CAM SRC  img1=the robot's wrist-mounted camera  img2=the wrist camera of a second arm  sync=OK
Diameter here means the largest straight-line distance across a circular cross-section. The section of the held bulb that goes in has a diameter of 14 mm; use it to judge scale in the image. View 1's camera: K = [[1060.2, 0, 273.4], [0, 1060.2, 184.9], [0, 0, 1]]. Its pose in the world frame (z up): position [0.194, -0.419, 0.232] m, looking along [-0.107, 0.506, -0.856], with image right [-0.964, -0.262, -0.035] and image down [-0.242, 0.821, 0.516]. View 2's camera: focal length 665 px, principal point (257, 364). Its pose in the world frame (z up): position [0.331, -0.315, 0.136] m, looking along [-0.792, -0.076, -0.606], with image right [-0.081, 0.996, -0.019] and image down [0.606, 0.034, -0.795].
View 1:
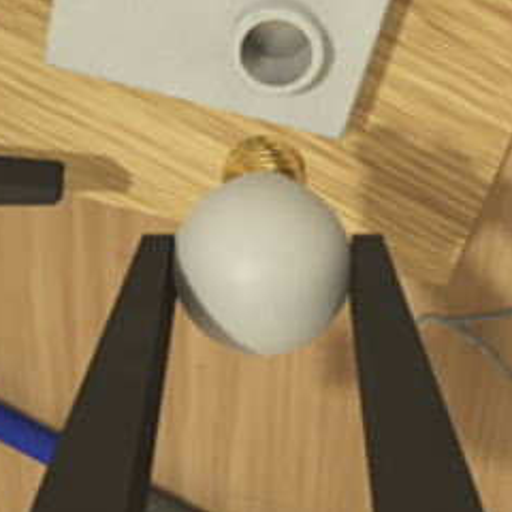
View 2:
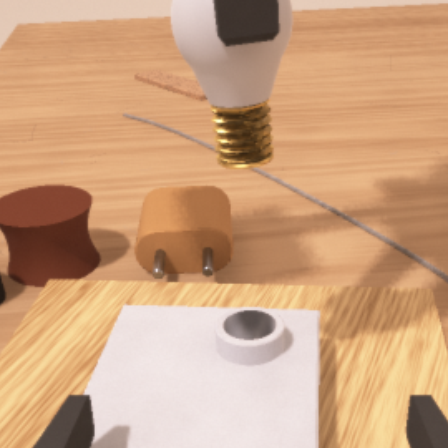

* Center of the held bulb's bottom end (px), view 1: (264, 170)
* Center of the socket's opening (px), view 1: (275, 53)
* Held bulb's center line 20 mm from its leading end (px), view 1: (263, 230)
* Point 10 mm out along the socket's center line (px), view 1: (274, 74)
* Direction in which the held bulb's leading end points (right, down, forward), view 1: [0.00, -0.46, 0.89]
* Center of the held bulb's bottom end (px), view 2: (245, 159)
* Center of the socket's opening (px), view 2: (249, 324)
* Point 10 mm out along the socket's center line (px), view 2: (248, 294)
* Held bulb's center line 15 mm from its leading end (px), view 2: (239, 93)
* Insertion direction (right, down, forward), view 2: [0.02, 0.80, 0.61]
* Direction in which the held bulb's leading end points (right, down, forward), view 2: [0.09, 0.81, 0.59]
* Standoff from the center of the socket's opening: 47.2 mm
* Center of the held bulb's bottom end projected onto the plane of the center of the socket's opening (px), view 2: (250, 325)
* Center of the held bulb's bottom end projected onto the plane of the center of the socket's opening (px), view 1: (274, 54)

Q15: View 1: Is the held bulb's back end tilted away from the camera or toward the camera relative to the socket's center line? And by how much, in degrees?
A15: 4° toward

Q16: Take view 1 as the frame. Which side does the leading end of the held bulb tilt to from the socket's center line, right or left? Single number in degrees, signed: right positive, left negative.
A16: -2

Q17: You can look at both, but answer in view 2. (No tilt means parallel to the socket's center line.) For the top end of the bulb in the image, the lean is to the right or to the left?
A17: left

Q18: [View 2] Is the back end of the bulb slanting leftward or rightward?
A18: It slants leftward.
